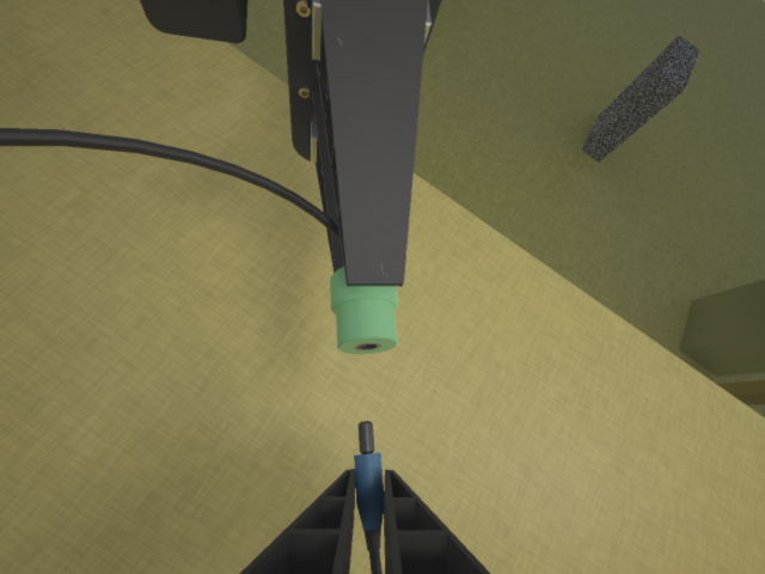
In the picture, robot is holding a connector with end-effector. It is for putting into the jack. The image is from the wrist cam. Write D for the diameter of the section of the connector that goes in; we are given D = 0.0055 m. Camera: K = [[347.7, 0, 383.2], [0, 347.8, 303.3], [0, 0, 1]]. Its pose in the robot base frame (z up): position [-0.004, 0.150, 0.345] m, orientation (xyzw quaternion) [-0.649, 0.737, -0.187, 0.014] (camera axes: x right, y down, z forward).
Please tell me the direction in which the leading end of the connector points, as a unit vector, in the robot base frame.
[0.99, -0.09, -0.10]
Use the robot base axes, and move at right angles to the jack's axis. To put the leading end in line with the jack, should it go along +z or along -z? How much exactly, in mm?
31.5 mm +z
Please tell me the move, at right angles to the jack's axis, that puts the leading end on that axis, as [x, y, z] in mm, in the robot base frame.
[3.4, 2.8, 31.5]
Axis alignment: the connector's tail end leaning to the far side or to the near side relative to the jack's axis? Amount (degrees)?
0.0 deg
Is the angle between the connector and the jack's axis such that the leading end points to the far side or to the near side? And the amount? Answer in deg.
0.0 deg
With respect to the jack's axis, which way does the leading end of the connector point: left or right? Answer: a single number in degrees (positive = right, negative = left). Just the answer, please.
0.0
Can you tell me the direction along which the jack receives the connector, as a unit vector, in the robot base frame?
[0.99, -0.09, -0.10]
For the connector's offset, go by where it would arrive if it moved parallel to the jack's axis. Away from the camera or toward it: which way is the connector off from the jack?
away
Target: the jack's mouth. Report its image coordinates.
(367, 346)
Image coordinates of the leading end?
(365, 421)
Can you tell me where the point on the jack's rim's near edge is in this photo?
(367, 344)
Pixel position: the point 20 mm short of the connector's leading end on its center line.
(369, 482)
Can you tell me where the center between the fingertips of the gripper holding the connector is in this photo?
(369, 493)
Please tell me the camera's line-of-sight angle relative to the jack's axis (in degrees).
74.6
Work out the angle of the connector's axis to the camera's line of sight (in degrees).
86.2
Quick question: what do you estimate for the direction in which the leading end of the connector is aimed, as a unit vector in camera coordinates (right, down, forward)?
[-0.09, -0.92, 0.38]
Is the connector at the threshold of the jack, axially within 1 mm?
No
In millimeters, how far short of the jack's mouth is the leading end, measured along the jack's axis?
19.5 mm
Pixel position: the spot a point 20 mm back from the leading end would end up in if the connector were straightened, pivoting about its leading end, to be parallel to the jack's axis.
(369, 482)
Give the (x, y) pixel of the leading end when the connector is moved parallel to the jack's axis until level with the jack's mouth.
(361, 369)
